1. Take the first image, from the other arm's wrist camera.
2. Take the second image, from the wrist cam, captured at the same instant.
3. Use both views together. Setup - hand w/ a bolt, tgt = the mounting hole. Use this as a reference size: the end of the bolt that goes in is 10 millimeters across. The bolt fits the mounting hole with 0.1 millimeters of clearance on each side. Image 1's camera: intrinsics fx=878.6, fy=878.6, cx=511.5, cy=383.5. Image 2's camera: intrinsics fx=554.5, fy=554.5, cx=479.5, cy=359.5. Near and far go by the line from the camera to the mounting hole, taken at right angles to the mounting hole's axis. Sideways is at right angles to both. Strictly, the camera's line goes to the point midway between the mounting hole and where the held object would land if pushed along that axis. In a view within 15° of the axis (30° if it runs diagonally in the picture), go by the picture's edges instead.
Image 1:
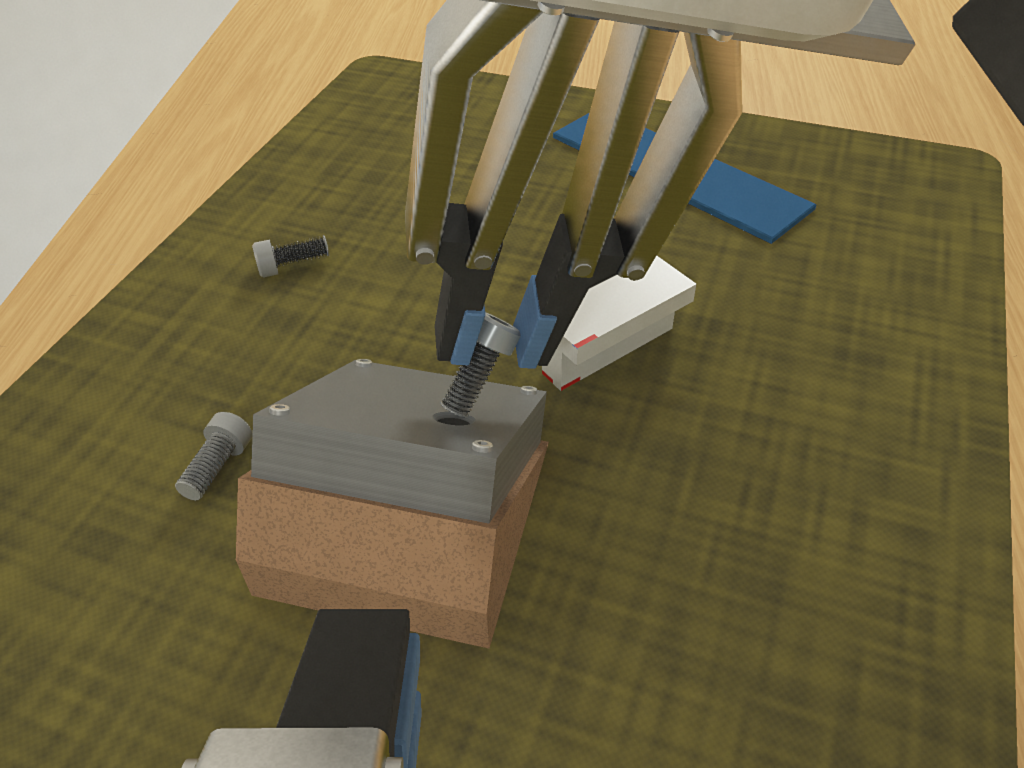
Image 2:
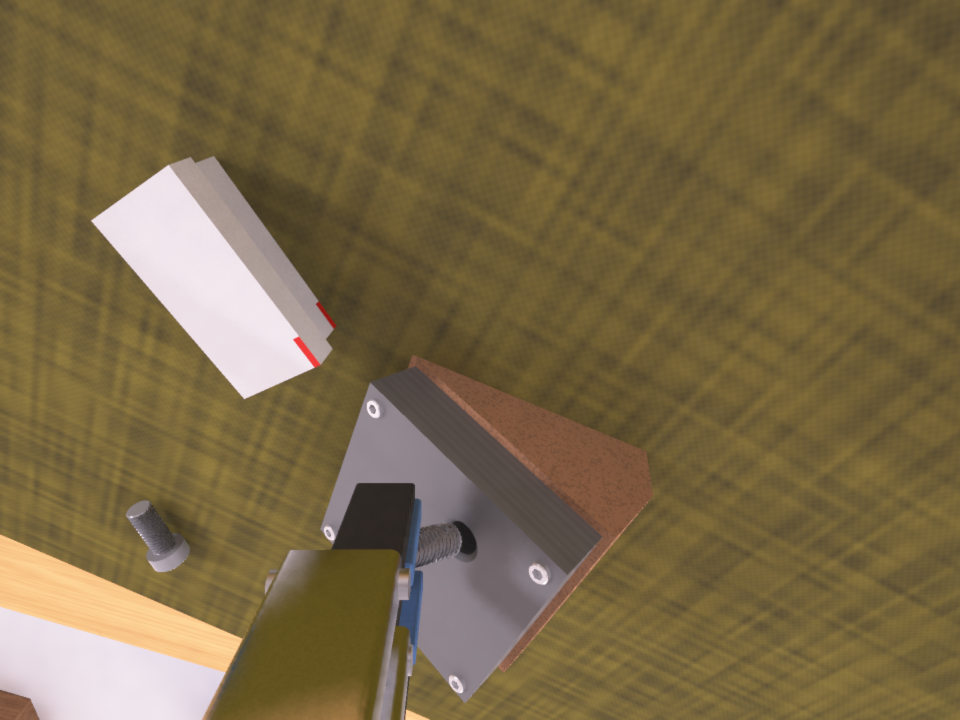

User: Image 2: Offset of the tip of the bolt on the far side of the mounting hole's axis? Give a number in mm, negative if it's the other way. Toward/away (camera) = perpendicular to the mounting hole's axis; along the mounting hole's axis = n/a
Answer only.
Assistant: 1.4
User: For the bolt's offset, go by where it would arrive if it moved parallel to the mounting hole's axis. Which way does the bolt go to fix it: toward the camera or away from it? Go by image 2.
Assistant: Toward the camera, 1.4 mm.
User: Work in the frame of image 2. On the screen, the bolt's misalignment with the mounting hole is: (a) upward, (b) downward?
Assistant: (a) upward
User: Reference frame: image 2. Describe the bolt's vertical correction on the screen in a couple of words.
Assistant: Move it down
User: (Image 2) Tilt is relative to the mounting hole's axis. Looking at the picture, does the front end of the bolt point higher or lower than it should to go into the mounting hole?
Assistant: lower
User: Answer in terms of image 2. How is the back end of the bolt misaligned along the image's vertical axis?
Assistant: Tilted up
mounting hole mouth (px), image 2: (458, 540)
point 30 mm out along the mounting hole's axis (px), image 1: (463, 323)
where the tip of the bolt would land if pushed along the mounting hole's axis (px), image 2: (452, 536)
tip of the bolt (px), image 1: (453, 410)
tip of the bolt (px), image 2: (448, 539)
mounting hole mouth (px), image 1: (454, 418)
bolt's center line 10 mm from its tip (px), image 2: (425, 545)
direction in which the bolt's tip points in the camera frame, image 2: [0.56, 0.12, 0.82]
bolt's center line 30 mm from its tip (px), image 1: (498, 324)
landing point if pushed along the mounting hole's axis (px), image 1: (453, 416)
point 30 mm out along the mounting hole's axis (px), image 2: (379, 600)
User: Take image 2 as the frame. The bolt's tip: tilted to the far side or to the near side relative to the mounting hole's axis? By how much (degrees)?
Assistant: far side, 17°
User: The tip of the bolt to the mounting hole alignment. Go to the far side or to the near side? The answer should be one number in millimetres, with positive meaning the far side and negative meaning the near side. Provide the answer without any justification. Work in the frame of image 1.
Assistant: -2.3
